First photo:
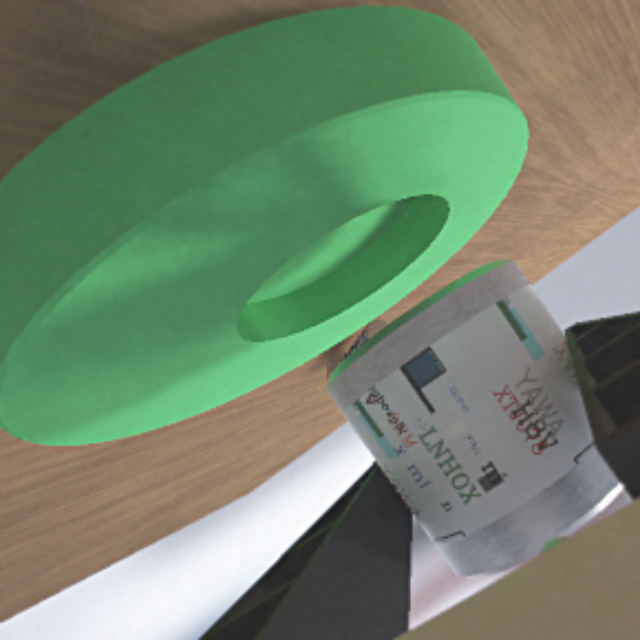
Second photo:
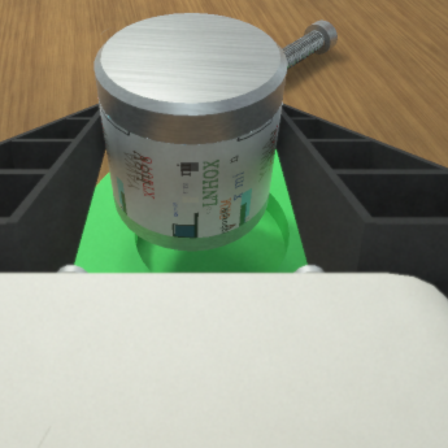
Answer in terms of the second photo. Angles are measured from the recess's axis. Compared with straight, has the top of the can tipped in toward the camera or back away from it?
It has tipped 3 degrees back away from the camera.
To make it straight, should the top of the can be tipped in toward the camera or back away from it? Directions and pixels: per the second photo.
It should be tipped 3 degrees in toward the camera.
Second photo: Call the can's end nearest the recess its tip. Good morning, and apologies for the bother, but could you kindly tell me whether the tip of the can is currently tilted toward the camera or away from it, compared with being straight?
Toward
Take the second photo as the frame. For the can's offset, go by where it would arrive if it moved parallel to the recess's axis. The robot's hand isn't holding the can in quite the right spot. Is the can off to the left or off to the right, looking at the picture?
It's off to the left.
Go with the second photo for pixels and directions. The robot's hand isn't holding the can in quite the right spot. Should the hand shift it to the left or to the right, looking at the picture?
It should shift it to the right.
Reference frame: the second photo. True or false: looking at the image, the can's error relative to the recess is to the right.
False
